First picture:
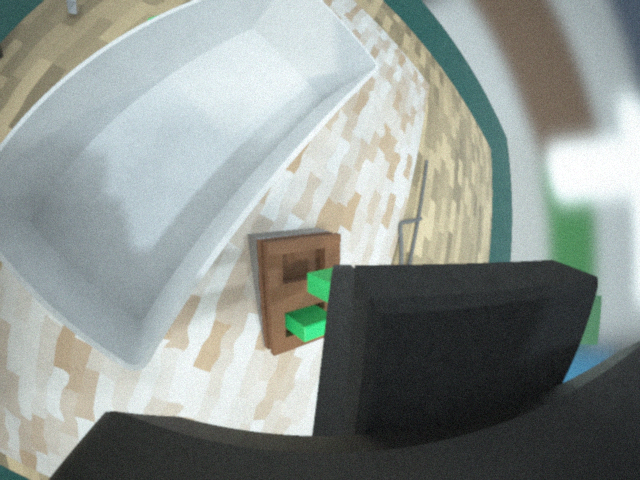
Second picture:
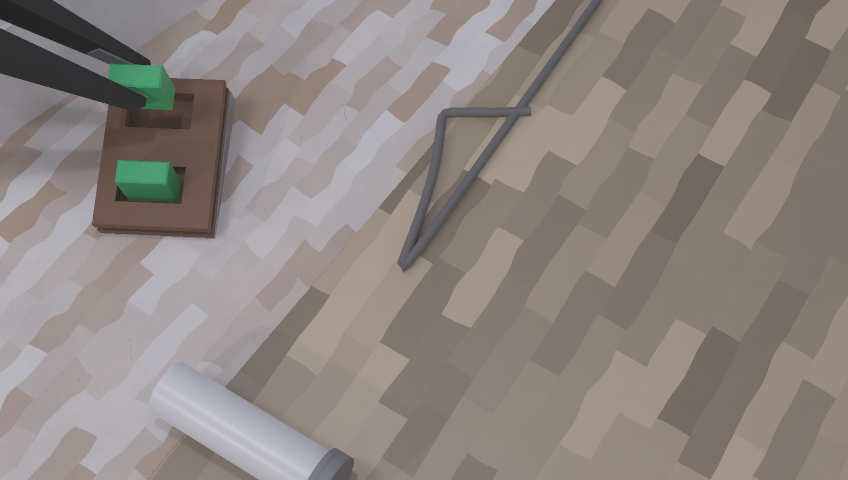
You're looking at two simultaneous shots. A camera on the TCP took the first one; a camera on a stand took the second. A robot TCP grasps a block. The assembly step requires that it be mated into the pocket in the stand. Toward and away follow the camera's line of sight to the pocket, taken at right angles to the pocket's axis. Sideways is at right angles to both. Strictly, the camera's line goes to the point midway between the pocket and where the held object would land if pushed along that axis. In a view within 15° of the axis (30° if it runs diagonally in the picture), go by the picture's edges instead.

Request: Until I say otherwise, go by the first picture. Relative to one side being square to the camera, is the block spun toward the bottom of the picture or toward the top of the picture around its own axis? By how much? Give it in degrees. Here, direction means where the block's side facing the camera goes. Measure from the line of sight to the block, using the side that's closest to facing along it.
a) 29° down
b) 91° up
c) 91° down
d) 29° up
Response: a
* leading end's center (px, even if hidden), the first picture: (324, 278)
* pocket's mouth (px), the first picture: (304, 265)
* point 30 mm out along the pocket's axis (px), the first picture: (335, 277)
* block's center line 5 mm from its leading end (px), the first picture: (329, 280)
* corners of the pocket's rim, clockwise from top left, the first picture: (282, 254), (324, 247), (324, 275), (283, 284)
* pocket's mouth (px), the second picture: (159, 110)
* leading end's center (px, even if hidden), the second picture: (148, 98)
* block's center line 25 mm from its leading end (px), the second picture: (135, 76)
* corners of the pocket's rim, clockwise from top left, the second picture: (129, 91), (194, 93), (190, 129), (124, 126)
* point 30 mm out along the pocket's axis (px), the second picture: (145, 85)
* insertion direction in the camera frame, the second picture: [0.02, 0.30, 0.95]
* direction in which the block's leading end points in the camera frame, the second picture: [0.02, 0.29, 0.96]
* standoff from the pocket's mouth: 20.3 mm
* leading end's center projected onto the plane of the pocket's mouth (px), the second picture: (158, 115)
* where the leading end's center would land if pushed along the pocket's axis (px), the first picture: (304, 269)
